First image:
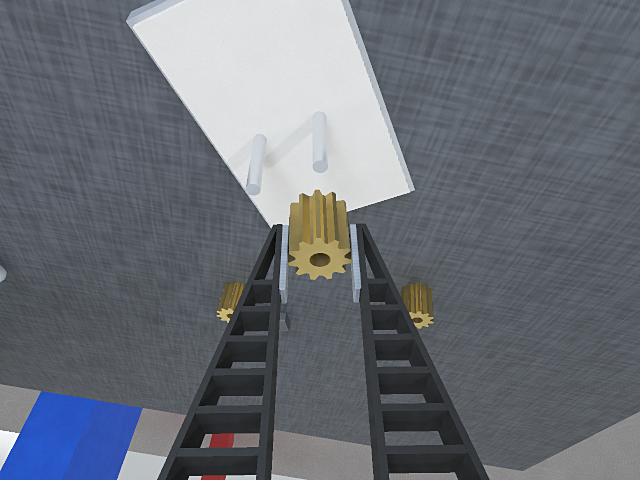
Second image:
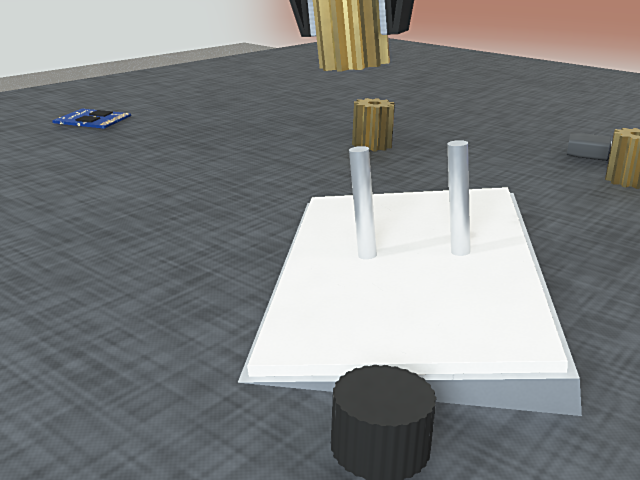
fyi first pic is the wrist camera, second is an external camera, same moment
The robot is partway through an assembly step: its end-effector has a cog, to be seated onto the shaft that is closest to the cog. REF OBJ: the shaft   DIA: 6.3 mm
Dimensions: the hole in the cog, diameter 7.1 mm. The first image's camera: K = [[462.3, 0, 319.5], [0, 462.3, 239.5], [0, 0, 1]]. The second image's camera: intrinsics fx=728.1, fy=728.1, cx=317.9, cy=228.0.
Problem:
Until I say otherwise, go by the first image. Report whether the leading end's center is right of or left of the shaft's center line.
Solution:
left

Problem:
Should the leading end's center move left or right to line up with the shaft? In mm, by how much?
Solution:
right, 0.9 mm

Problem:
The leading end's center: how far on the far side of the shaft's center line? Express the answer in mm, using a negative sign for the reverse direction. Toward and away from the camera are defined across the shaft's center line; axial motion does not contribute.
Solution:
0.0
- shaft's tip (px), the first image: (320, 166)
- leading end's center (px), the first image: (318, 211)
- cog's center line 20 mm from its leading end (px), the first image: (319, 253)
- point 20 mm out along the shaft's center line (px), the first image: (320, 199)
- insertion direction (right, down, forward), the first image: [-0.01, -0.72, 0.69]
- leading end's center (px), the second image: (355, 64)
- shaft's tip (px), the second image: (358, 149)
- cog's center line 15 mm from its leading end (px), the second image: (350, 13)
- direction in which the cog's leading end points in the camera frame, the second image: [0.11, 0.93, 0.36]
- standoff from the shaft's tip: 26.4 mm
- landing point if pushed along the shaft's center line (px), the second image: (361, 149)
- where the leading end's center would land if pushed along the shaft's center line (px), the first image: (317, 166)

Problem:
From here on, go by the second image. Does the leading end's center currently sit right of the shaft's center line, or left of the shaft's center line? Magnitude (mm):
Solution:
right, 0.8 mm
